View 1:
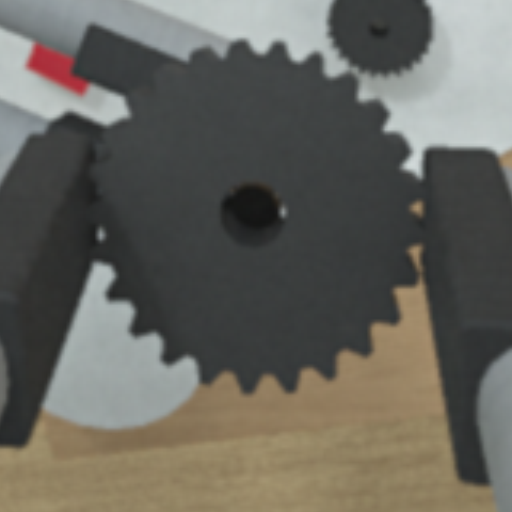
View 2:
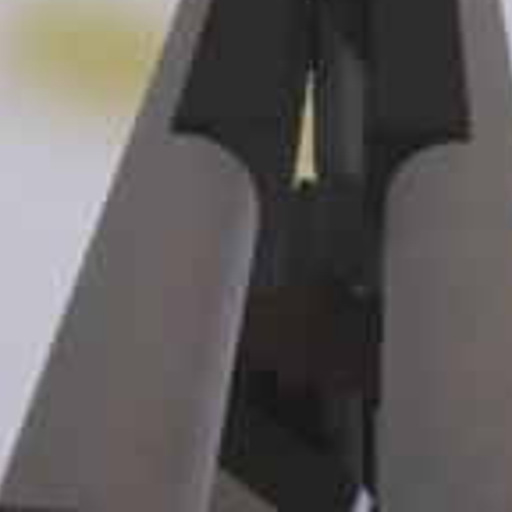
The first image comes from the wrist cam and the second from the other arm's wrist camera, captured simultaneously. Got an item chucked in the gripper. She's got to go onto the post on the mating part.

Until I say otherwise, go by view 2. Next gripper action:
Shift the item 2.2 mm left. Then slide it straight on.
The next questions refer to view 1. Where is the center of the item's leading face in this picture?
[257, 197]
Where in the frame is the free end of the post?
[253, 213]
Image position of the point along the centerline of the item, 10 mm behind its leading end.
[252, 211]
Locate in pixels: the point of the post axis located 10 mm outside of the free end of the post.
[248, 228]
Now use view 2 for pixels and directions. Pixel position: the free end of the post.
[347, 262]
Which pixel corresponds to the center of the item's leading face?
[366, 272]
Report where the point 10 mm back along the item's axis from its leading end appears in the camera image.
[368, 347]
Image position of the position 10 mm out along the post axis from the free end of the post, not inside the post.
[349, 337]
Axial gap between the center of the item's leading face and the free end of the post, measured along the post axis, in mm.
1.1 mm
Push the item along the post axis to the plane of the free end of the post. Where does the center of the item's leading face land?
[366, 264]
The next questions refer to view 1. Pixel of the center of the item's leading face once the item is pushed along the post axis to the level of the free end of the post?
[257, 196]
